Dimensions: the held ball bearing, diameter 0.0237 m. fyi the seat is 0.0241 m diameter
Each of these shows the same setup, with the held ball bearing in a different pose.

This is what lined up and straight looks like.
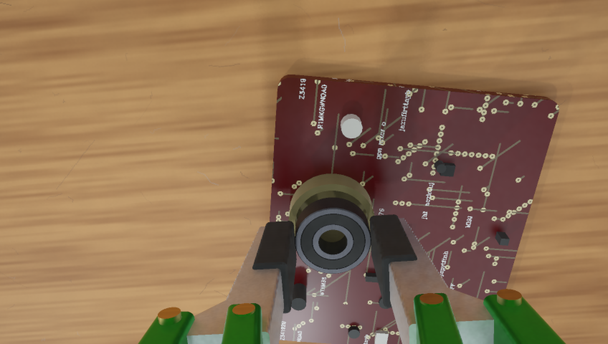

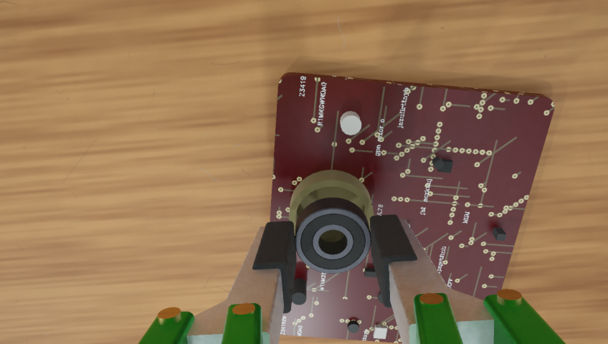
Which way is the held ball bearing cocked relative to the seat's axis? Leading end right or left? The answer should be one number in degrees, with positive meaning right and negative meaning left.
0

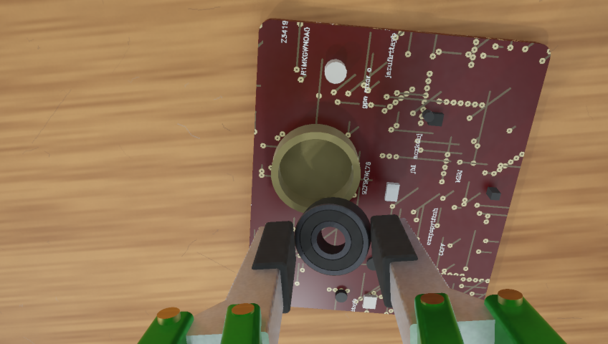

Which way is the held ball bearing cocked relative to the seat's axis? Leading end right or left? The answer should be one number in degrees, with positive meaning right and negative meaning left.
12

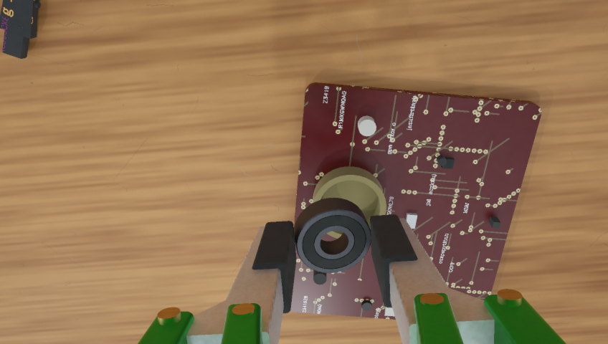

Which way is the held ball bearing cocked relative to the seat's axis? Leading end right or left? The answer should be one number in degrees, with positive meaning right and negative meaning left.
-8

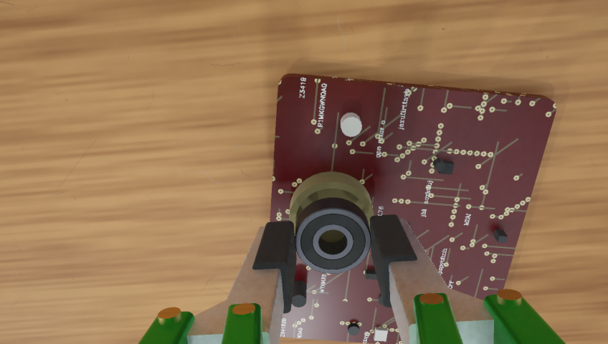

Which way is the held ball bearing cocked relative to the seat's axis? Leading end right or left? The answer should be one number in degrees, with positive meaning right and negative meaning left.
0
